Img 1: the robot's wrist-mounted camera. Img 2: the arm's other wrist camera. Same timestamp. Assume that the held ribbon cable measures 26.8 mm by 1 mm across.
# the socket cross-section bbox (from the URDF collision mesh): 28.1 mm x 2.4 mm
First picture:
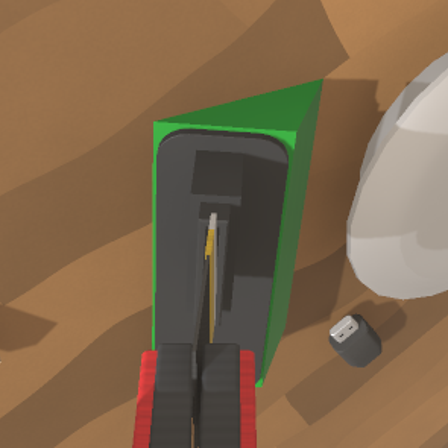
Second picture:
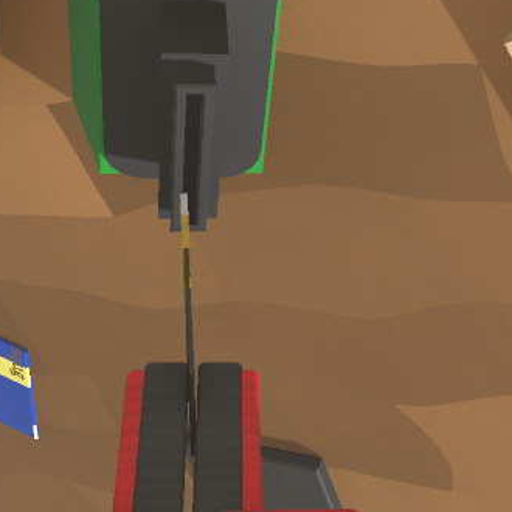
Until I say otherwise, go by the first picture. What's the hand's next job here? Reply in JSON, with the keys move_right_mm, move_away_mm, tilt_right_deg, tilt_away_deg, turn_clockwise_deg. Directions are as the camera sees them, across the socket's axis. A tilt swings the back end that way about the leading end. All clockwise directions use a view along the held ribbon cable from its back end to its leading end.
{"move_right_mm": -0.5, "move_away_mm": 11.5, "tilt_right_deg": 2, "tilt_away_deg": 2, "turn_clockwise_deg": 3}
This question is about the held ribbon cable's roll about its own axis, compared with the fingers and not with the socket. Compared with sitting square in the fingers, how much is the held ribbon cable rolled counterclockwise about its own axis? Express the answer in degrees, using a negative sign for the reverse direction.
2
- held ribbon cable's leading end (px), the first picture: [213, 266]
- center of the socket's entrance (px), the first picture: [210, 276]
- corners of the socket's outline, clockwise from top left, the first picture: [207, 227], [219, 228], [212, 321], [201, 321]
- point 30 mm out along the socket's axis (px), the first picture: [197, 413]
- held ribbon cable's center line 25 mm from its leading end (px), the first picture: [198, 383]
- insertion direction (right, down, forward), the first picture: [-0.03, -0.57, 0.82]
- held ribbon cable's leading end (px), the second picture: [185, 251]
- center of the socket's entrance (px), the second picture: [191, 164]
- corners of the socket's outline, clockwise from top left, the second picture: [186, 95], [203, 95], [196, 226], [181, 226]
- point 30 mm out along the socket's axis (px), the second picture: [193, 330]
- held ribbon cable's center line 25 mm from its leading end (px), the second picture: [191, 400]
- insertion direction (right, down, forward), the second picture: [-0.12, -0.62, 0.78]
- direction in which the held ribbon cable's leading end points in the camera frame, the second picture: [-0.15, -0.64, 0.75]
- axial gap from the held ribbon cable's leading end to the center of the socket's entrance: 7 mm
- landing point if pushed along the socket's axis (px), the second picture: [184, 215]
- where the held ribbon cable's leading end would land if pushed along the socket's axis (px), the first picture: [216, 237]
